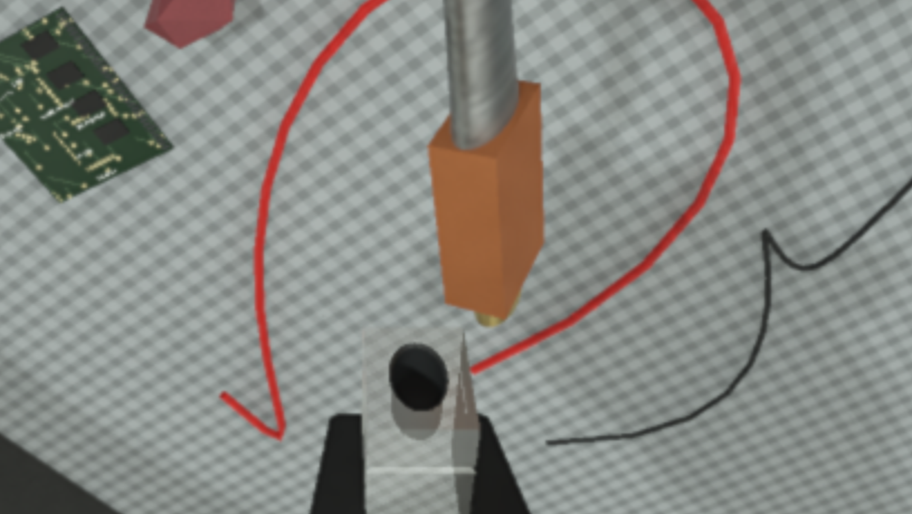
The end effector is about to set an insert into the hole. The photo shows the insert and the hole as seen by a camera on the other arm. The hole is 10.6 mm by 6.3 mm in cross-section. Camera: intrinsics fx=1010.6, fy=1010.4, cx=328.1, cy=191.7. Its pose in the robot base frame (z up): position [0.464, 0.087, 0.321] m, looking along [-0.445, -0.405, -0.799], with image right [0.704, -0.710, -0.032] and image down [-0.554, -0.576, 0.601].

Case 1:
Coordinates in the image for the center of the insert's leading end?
[497, 302]
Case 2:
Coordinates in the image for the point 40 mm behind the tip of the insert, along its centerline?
[480, 33]
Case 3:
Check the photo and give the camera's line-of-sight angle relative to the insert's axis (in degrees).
44°
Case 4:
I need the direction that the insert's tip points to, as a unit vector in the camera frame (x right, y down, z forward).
[0.15, 0.76, 0.63]
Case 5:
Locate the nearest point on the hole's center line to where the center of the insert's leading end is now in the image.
[419, 364]
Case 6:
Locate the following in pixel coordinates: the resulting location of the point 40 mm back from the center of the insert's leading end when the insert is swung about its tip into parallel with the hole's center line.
[533, 14]
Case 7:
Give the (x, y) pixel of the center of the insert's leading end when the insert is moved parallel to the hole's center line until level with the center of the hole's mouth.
[496, 312]
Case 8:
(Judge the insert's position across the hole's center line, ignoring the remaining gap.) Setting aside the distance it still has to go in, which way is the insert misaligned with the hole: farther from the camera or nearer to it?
Farther
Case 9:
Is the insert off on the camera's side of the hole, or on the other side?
the other side
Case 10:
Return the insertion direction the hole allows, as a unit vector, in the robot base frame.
[-0.71, -0.70, 0.04]
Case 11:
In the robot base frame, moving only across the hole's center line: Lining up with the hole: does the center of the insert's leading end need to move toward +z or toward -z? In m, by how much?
+z, 0.0117 m
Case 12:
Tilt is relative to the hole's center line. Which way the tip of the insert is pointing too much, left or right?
It points too much to the right.
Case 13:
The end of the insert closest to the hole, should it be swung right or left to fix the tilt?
It should be swung left.
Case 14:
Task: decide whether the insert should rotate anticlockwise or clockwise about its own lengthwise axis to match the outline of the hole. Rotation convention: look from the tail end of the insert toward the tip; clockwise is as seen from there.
Anticlockwise
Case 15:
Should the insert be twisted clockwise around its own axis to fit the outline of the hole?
No
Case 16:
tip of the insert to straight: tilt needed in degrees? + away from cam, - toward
-6°
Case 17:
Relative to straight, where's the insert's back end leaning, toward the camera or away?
It's leaning toward the camera.
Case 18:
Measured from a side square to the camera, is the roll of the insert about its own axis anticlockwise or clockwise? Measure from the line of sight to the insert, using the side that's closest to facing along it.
Clockwise
